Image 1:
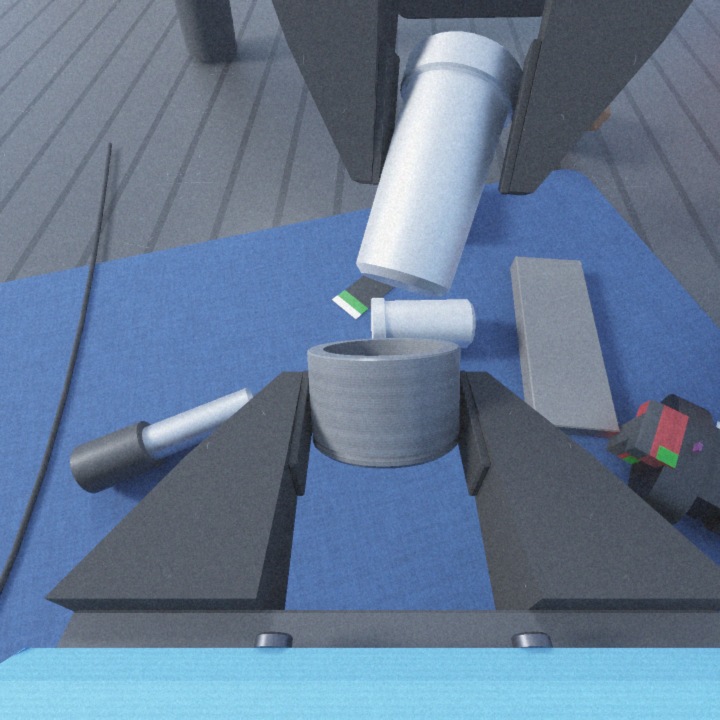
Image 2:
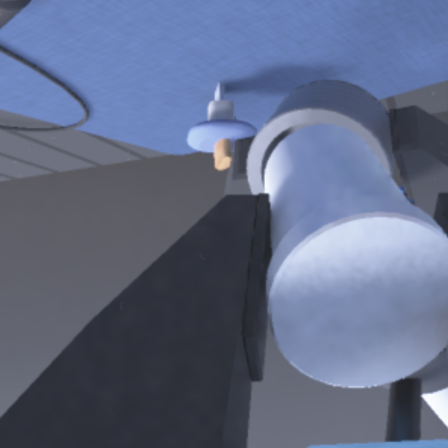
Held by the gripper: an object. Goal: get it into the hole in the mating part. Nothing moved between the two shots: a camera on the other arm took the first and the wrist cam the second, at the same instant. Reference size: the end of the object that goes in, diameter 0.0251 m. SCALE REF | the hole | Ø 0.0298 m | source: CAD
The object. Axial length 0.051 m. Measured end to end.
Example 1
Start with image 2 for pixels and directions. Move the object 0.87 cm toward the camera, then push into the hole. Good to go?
No. That move goes the wrong way. Swing the object's rear end 15 deg left and 12 deg away from the camera, pivoting on its tip. Shift the object 0.87 cm away from the camera. Then push it straight in.
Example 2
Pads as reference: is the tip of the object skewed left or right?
left
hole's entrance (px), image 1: [382, 346]
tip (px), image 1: [400, 285]
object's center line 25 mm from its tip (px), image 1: [430, 187]
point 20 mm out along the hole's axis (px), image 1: [380, 263]
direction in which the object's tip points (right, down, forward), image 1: [-0.29, 0.95, 0.15]
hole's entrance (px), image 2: [317, 177]
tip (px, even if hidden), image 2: [320, 176]
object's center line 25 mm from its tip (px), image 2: [339, 225]
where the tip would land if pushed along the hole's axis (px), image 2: [331, 149]
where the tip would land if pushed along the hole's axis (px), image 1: [401, 342]
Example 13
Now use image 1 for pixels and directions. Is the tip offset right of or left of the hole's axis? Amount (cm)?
0.48 cm right
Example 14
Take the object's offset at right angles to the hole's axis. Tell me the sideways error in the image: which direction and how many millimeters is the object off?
Right, 4.8 mm
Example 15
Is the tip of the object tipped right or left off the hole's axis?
left
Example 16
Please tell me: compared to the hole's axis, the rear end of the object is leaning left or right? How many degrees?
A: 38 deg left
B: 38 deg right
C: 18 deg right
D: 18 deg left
C
